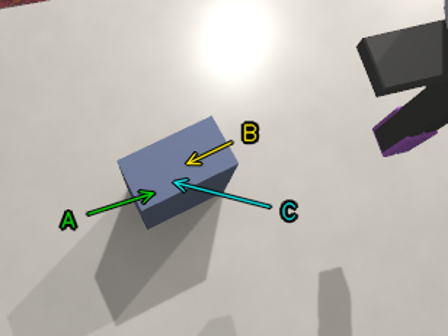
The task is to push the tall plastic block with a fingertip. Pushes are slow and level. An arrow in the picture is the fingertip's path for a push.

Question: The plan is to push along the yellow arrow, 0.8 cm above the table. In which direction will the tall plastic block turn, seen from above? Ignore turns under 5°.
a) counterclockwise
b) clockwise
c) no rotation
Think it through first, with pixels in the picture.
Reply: The push goes from (231, 142) to (187, 163).
In the picture, it goes mostly left.
The center of mass is at (176, 178). Projected to the push's height, it's at (175, 188).
The push's line passes above the center of mass.
Pushing left, above the center of mass, turns it counterclockwise.
Answer: a
